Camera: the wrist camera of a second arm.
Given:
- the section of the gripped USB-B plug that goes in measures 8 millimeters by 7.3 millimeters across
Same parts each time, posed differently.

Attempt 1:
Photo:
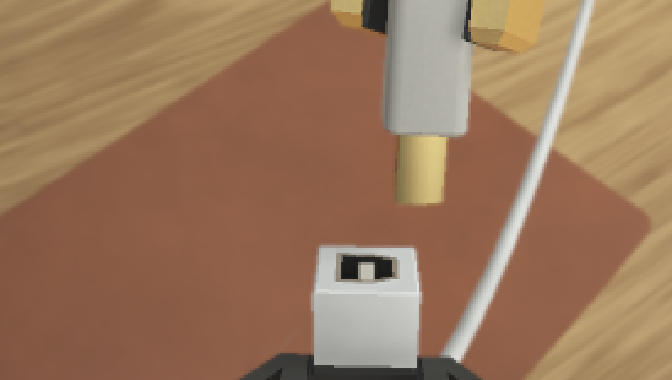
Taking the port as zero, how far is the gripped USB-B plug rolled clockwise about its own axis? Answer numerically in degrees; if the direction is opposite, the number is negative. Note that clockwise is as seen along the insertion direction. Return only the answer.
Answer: -1
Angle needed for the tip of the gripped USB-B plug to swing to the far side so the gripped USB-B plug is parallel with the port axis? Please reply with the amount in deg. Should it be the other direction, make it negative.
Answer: 2
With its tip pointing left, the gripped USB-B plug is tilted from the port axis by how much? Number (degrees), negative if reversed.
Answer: 2
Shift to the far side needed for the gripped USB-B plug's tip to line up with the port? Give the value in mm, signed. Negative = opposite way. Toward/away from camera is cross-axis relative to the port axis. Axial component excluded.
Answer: -9.5
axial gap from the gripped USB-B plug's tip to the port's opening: 8.3 mm

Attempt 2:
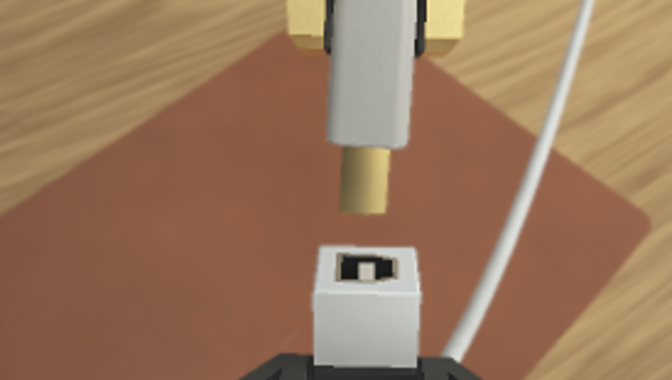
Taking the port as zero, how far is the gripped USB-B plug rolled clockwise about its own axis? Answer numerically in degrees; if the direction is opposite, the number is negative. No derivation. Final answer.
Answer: 3
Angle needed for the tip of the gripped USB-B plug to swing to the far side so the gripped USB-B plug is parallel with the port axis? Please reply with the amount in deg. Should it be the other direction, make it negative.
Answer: 2
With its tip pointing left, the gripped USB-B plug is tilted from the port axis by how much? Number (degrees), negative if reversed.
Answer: 2
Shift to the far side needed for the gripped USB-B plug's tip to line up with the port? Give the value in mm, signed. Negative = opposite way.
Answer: -12.2
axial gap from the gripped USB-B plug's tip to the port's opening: 5.2 mm

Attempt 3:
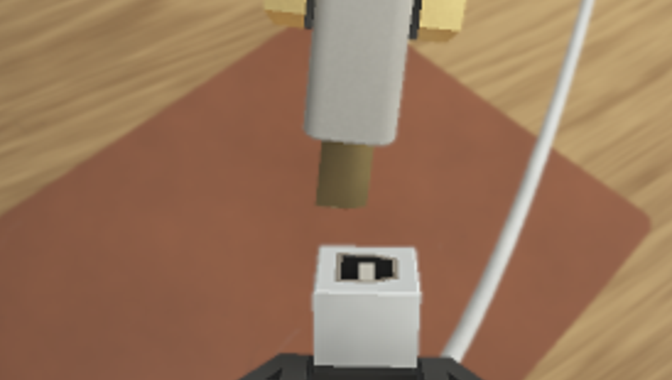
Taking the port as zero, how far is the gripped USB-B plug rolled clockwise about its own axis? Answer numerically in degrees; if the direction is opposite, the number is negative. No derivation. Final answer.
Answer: 0
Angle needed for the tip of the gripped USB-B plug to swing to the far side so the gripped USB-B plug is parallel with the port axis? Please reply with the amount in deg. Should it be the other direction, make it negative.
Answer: -9
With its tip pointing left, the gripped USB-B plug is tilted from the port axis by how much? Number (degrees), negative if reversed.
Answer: 5
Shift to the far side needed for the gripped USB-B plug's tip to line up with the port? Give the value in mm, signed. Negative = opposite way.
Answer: -0.2
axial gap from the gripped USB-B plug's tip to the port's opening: 11.8 mm

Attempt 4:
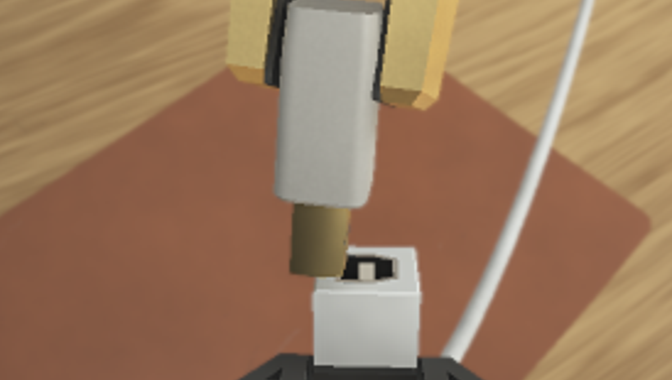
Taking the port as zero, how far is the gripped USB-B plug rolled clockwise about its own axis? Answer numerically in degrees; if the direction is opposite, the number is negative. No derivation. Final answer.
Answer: 5
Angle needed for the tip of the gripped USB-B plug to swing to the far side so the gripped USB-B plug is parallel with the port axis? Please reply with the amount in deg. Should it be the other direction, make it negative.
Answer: 1
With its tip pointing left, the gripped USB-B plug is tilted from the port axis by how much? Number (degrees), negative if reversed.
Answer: 3
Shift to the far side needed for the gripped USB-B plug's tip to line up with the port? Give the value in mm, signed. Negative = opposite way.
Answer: 6.0
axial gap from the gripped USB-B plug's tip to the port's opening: 3.1 mm

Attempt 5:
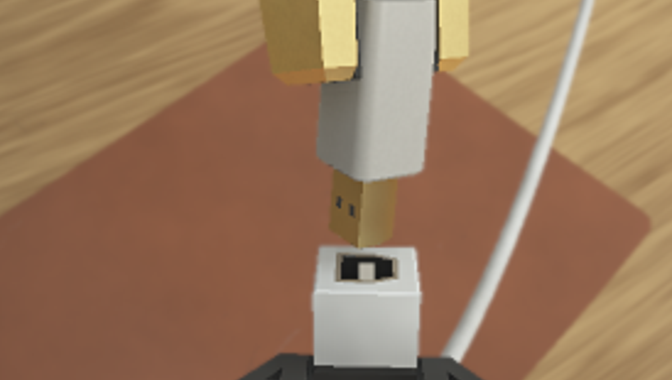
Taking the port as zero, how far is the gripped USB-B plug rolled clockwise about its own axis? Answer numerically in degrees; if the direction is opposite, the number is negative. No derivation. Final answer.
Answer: -35
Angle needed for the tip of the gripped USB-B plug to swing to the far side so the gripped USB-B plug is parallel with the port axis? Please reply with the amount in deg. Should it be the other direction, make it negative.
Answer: 0
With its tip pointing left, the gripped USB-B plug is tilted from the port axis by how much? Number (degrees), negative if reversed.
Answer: 3
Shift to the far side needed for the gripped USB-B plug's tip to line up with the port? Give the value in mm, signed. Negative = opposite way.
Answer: -4.7
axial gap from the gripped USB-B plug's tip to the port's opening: 3.2 mm

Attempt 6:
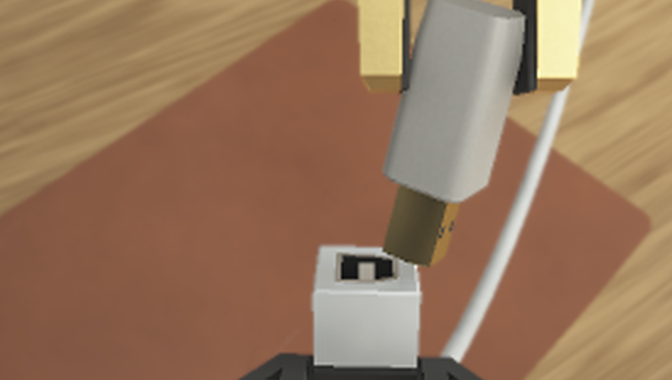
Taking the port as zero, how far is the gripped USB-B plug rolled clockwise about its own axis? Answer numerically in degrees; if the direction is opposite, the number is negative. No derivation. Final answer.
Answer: 29
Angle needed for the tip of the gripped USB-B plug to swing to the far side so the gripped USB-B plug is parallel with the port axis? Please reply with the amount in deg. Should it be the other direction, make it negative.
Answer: 0
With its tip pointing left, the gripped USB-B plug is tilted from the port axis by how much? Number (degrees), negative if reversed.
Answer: 12
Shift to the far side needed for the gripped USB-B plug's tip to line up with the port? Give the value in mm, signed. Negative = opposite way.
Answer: 1.8
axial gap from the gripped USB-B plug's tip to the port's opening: 3.5 mm

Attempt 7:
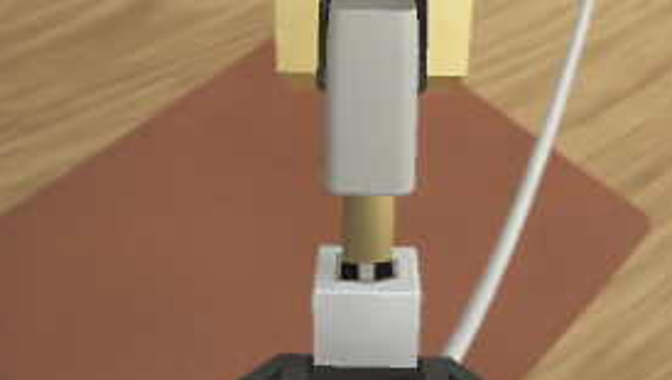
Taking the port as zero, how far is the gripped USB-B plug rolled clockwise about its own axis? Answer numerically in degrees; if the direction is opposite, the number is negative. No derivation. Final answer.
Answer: 0
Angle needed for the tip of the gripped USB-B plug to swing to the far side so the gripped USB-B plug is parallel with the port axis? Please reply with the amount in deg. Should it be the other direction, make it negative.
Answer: 0
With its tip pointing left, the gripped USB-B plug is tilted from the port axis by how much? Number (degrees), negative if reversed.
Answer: 0
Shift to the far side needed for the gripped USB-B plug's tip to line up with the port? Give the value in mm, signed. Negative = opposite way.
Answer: 0.0
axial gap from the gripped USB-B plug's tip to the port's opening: 2.5 mm

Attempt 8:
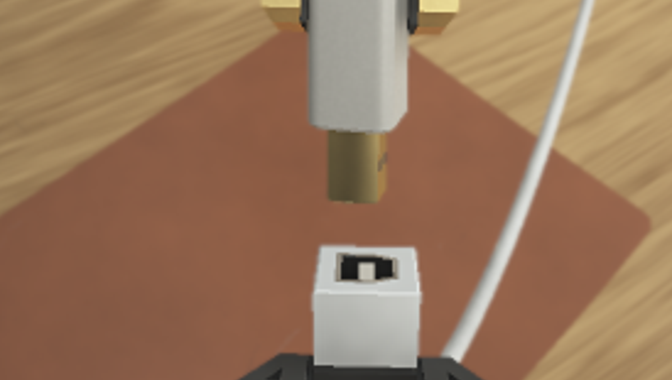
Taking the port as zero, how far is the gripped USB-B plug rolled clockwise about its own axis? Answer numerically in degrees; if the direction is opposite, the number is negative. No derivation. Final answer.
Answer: 13
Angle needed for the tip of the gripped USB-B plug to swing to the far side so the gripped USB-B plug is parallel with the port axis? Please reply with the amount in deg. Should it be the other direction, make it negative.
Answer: 0
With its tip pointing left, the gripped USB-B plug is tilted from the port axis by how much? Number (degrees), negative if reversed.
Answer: -1
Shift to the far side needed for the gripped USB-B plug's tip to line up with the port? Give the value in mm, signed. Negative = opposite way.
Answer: -3.4
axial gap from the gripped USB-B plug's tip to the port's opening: 10.8 mm
